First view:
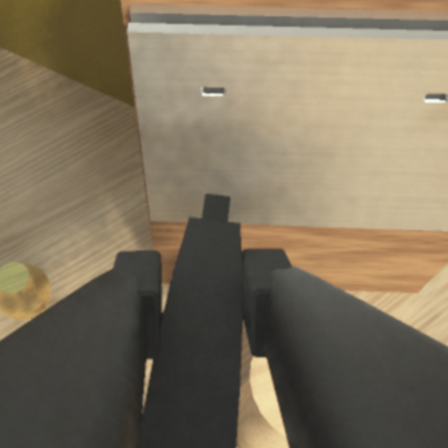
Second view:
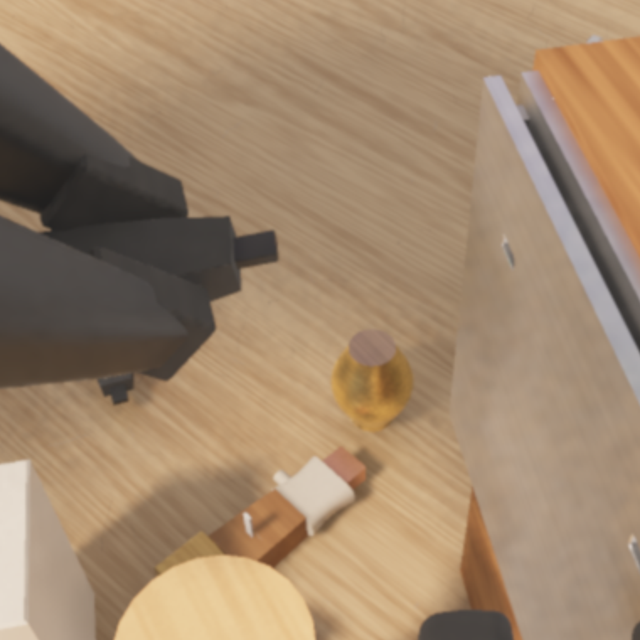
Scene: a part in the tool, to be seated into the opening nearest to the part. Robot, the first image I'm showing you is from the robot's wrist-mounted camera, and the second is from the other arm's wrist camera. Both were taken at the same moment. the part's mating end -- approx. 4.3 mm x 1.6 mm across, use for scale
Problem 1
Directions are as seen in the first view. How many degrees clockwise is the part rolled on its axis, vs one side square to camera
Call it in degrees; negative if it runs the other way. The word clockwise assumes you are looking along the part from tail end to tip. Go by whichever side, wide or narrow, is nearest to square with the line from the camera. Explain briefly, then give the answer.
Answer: Across its tip, its midline runs from x=204, y=195 to x=230, y=198
Square to the camera, that would run from x=204, y=194 to x=230, y=198
So it's rolled about 1° counterclockwise
=> -1
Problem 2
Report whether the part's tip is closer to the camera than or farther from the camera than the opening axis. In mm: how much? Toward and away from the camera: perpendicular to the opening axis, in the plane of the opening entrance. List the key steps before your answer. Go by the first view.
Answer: The first view: tip at x=217, y=196, opening at x=213, y=91
The second view: tip at x=276, y=245, opening at x=508, y=251
Let g be the gap along the axis, d the offset away from the first view's camera, and s the offset to the right in the first view
s ≈ 1.1 mm
In the first view it looks 17.0 mm out along the axis: 0.75 g + 0.66 d = 17.0
In the second view it looks -5.0 mm across the axis (down is positive): 0.71 d + 0.7 s = -5.0
Solving: g = 29.8 mm, d = -8.1 mm
=> closer, 8.1 mm
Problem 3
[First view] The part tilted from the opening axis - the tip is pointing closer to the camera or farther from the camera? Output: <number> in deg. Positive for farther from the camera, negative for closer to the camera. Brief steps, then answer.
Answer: If it were straight, the part would be seen about 59° from end-on
It's seen about 68° from end-on
Its tail end leans 68 - 59 = 9° farther from the camera, so its tip points closer to the camera
=> -9
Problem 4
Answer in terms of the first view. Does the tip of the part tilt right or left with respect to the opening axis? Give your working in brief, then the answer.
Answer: Tip at x=217, y=196
30 mm back along its center line: x=194, y=387
If it were straight, that would be at x=215, y=384
The difference has a component of 21.1 px left
At about 7.12 px/mm, that's 21.1 / 7.12 = 3.0 mm
Its tail end leans asin(3.0 / 30) = 6° that way, so its tip points right
=> right
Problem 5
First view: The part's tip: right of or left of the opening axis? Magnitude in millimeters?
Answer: right, 1.1 mm
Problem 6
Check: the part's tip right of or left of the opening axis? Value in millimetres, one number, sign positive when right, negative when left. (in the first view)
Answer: 1.1
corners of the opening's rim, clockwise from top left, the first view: x=201, y=87, x=225, y=88, x=225, y=95, x=201, y=94
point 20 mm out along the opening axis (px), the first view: x=211, y=173
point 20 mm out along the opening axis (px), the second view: x=356, y=275
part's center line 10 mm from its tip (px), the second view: x=194, y=261
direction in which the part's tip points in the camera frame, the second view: [0.98, -0.18, -0.06]
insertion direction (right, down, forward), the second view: [0.98, -0.16, 0.12]
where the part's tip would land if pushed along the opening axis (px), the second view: x=517, y=209
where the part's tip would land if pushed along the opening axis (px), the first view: x=219, y=62
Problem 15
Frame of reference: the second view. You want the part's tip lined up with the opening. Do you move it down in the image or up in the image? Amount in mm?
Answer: down, 5.1 mm
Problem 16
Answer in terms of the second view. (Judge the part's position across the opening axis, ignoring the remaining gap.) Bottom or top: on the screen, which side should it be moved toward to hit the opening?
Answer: bottom
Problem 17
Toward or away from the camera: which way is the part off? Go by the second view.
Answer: Toward the camera
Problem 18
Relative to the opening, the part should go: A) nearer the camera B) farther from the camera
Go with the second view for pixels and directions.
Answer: B
